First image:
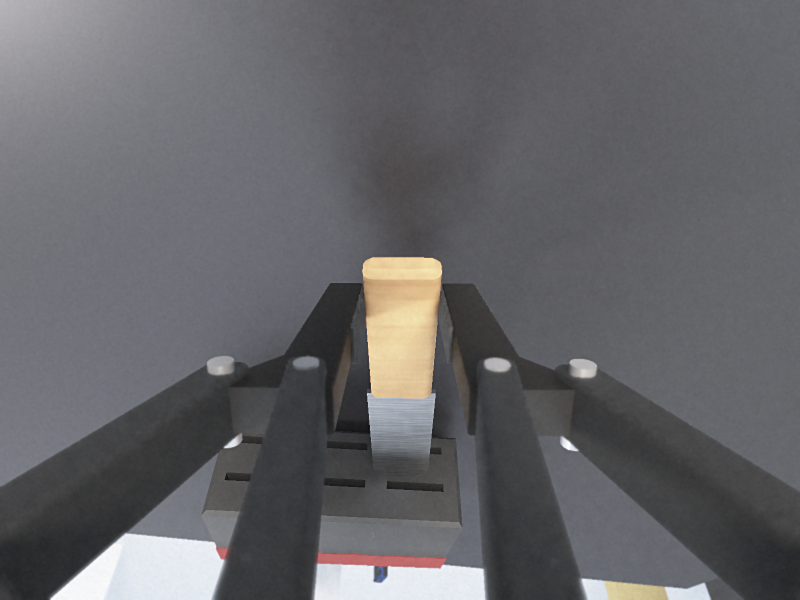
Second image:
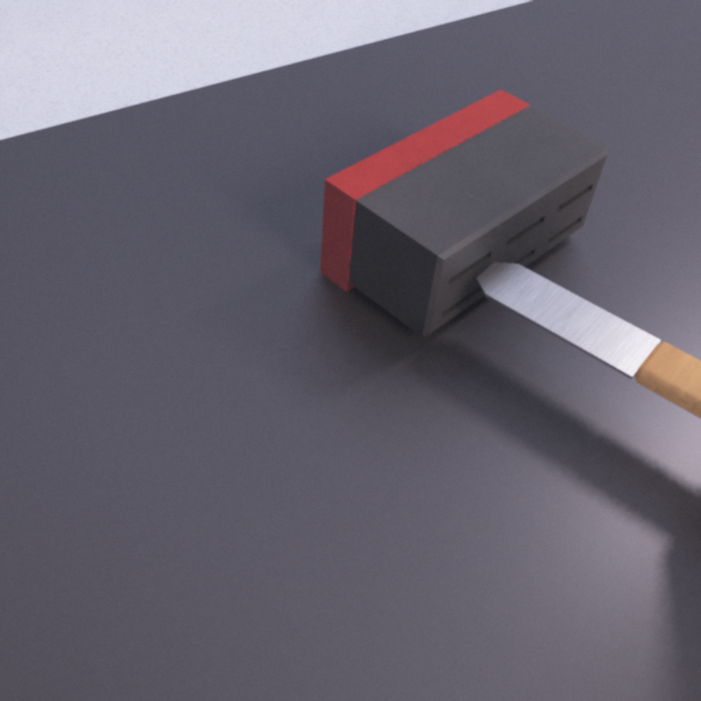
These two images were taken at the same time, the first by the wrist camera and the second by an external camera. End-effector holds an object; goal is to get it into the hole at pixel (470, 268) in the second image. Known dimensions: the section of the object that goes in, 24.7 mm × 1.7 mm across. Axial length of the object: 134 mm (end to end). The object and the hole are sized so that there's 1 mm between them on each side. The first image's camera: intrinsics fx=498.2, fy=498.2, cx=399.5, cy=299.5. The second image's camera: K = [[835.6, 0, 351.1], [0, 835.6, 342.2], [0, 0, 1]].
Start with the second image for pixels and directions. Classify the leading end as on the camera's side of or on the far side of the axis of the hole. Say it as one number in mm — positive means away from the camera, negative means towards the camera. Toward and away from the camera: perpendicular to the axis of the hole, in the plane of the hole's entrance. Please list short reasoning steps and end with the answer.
The second image: leading end at (485, 270), hole at (470, 268)
The first image: leading end at (400, 475), hole at (415, 486)
Let g be the gap along the axis, d the offset away from the second image's camera, and s the offset downward in the second image
s ≈ -2.4 mm
In the second image it looks 5.6 mm out along the axis: 0.92 g + 0.4 d = 5.6
In the first image it looks -7.9 mm across the axis (right is positive): -0.9 d + 0.44 s = -7.9
Solving: g = 2.8 mm, d = 7.6 mm
=> 7.6
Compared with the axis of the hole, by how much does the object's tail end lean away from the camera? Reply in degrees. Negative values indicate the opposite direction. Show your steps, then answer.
Leading end at (485, 270)
50 mm back along its center line: (594, 330)
If it were straight, that would be at (586, 338)
The difference has a component of 2.6 px away from the camera
At about 0.68 px/mm, that's 2.6 / 0.68 = 3.8 mm
Its tail end leans asin(3.8 / 50) = 4° that way, so its leading end points towards the camera
=> 4
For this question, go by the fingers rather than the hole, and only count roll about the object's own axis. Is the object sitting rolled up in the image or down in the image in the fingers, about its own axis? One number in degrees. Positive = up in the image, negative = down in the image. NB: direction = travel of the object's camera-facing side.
0
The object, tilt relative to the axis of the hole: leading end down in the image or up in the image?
Down
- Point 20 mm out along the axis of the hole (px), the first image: (421, 467)
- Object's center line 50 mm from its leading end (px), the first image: (401, 421)
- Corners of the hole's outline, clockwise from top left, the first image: (386, 481), (443, 484), (443, 491), (386, 488)
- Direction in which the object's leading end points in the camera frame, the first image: [0.00, 0.68, 0.73]
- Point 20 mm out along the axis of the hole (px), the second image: (509, 294)
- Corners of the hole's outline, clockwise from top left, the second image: (449, 279), (492, 250), (490, 257), (447, 286)
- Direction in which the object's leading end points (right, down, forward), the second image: [-0.77, -0.49, 0.40]
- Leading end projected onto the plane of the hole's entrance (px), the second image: (479, 267)
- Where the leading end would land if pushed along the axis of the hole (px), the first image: (400, 477)
